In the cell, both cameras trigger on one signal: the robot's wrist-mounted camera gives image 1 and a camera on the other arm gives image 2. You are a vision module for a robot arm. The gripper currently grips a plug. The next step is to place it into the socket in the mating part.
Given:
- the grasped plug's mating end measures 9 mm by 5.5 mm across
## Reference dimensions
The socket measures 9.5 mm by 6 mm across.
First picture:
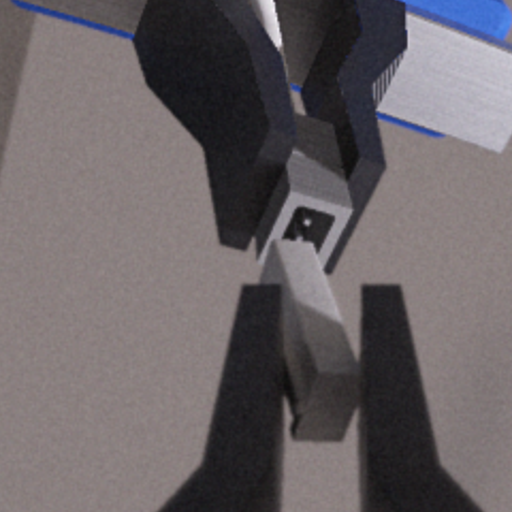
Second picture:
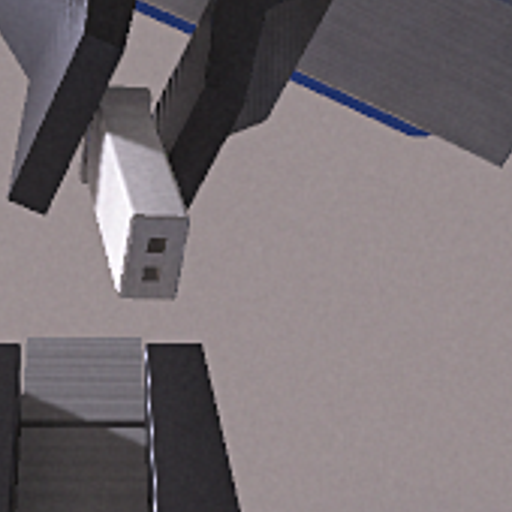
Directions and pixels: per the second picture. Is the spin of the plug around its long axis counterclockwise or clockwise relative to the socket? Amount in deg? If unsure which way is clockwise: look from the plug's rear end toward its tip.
Counterclockwise, 7.0°
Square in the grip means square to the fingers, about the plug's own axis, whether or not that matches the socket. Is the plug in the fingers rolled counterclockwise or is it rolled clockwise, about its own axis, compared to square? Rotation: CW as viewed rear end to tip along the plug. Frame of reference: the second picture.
Clockwise
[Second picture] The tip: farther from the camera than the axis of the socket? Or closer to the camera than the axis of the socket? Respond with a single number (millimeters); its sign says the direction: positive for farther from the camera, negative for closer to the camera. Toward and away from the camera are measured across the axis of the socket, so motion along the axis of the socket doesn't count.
-4.0
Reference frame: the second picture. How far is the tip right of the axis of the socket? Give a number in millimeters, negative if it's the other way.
6.3
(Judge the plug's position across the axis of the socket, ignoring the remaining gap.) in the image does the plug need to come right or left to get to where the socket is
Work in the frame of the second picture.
left
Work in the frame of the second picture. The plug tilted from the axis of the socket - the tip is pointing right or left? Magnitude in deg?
Right, 7.9°
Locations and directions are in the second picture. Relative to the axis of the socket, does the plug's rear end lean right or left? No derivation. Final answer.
Left
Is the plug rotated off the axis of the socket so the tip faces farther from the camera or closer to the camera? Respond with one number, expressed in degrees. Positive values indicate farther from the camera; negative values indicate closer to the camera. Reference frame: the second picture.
0.9
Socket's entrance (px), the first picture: (304,237)
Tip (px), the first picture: (282,268)
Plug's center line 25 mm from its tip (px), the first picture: (330,407)
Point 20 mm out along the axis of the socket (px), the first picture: (318,326)
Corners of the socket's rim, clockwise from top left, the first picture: (297,204), (337,216), (311,268), (272,257)
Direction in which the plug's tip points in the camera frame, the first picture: [-0.24, -0.65, 0.72]
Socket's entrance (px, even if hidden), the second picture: (84,400)
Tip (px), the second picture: (154,259)
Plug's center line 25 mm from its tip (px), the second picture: (113,132)
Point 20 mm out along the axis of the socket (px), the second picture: (85,273)
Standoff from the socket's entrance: 15.7 mm
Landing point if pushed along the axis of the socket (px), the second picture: (159,360)
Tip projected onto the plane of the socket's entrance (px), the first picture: (274,201)
